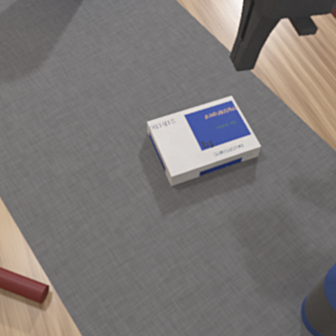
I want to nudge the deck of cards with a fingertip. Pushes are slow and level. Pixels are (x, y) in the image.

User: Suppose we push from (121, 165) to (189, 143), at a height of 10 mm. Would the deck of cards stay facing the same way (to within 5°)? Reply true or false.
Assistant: true
